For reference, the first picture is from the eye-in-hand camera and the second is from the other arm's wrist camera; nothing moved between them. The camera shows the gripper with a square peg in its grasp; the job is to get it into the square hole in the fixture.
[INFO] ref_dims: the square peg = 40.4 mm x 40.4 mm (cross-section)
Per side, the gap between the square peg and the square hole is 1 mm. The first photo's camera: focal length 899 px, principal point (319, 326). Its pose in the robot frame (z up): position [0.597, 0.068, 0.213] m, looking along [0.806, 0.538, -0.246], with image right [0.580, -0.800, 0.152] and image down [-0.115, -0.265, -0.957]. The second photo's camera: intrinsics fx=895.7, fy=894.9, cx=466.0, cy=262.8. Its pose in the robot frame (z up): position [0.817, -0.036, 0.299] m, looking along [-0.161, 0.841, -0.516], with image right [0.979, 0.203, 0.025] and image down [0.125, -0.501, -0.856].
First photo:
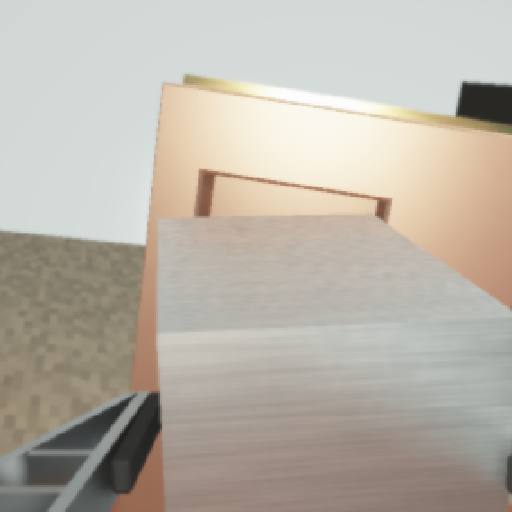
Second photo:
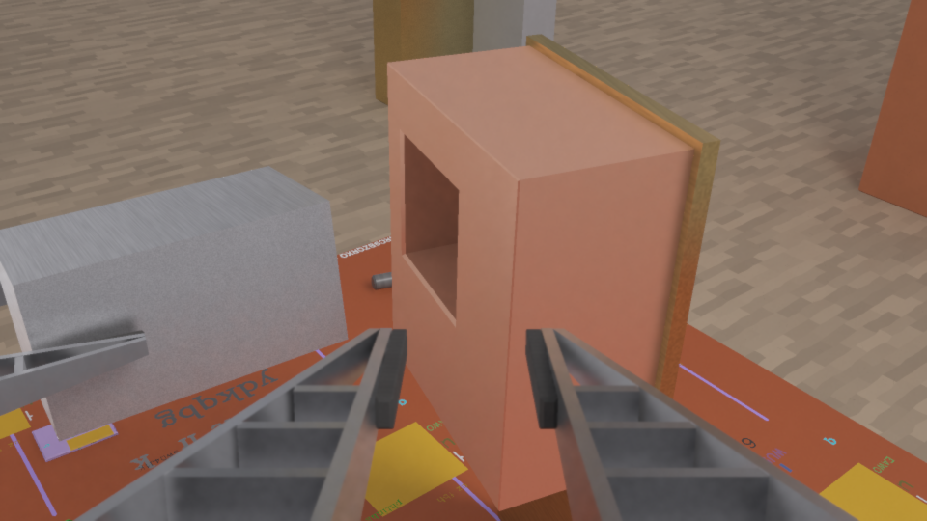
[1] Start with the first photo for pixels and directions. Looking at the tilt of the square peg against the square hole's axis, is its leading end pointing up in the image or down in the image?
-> up
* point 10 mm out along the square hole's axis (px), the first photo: (280, 287)
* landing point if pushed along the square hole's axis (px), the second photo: (425, 227)
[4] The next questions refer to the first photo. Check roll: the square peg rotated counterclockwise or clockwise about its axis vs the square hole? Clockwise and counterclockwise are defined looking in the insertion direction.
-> counterclockwise
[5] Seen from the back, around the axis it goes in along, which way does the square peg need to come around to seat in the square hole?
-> Clockwise
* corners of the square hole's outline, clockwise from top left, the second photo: (400, 133), (457, 192), (454, 323), (402, 254)
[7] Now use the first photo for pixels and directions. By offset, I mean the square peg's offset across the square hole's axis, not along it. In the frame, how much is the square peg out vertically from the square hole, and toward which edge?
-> 0.7 mm, toward the bottom edge
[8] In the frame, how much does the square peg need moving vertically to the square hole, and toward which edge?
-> 0.7 mm, toward the top edge
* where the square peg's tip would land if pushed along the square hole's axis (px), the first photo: (277, 281)
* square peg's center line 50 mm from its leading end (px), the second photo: (127, 302)
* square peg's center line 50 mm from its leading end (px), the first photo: (308, 413)
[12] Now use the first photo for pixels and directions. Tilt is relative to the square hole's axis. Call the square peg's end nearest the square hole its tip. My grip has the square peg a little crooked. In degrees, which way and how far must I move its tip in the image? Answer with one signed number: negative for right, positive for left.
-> -9.7°
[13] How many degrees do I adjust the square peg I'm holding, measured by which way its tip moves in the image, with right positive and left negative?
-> 9.7°
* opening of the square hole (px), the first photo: (282, 278)
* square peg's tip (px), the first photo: (268, 319)
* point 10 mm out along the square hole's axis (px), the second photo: (395, 232)
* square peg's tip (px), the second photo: (307, 250)
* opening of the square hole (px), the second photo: (427, 226)
